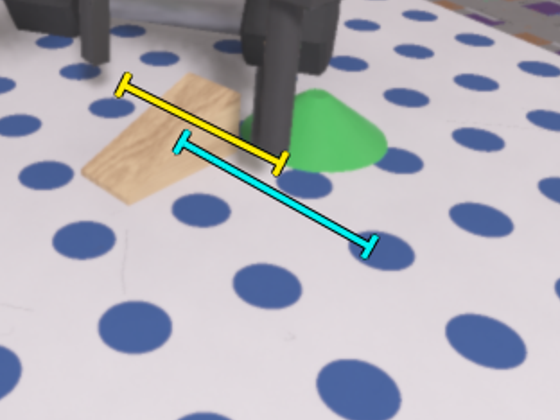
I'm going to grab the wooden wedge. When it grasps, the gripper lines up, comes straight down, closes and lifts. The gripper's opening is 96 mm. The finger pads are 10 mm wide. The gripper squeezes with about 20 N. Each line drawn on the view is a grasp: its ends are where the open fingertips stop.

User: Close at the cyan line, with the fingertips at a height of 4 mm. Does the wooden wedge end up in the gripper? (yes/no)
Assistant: no
